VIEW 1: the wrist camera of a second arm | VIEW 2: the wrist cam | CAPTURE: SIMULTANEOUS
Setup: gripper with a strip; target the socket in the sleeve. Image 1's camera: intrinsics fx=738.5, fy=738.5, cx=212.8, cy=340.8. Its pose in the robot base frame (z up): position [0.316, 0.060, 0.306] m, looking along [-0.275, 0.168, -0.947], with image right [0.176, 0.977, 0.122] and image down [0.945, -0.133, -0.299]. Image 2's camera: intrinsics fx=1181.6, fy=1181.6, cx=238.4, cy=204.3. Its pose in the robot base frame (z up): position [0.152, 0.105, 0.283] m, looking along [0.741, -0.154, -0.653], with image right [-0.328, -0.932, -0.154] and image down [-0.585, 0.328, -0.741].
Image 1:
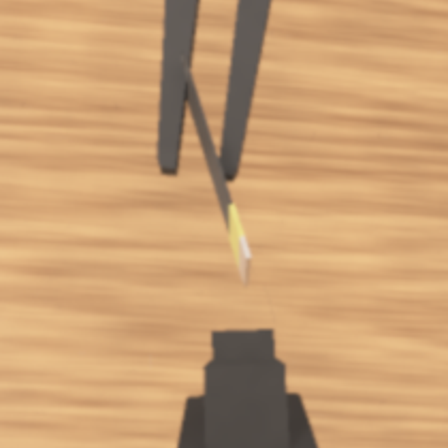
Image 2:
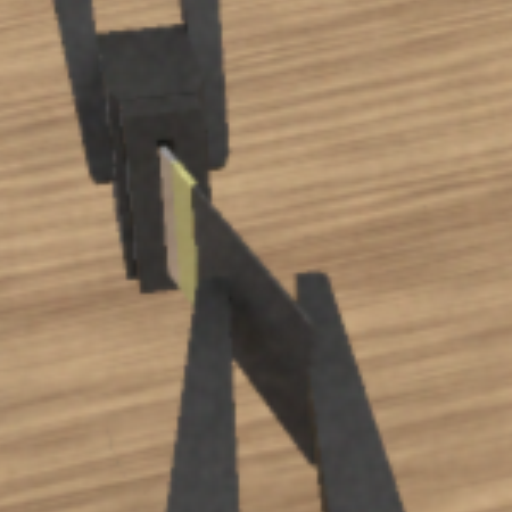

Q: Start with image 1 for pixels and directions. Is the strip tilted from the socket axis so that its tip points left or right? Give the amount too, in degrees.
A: right, 15°

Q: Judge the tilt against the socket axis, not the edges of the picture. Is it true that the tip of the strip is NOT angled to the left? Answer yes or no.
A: yes

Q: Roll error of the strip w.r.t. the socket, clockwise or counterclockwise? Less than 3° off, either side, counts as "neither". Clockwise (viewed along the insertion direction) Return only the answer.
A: neither

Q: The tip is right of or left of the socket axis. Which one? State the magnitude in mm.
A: right, 2 mm

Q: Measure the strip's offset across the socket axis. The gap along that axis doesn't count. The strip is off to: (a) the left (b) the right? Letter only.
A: b

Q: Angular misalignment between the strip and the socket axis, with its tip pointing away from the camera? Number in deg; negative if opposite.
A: -2

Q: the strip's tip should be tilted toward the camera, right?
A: no

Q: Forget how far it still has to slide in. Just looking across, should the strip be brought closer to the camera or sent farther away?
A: farther away
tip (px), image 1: (247, 273)
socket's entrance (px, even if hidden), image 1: (241, 341)
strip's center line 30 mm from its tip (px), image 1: (201, 126)
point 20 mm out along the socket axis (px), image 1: (237, 238)
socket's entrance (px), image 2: (169, 205)
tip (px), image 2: (166, 211)
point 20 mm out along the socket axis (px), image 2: (190, 284)
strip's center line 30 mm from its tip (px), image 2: (269, 343)
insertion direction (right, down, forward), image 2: [-0.18, -0.50, 0.85]
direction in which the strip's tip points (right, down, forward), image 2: [-0.43, -0.48, 0.77]
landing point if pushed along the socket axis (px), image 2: (156, 169)
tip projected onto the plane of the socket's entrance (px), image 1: (250, 336)
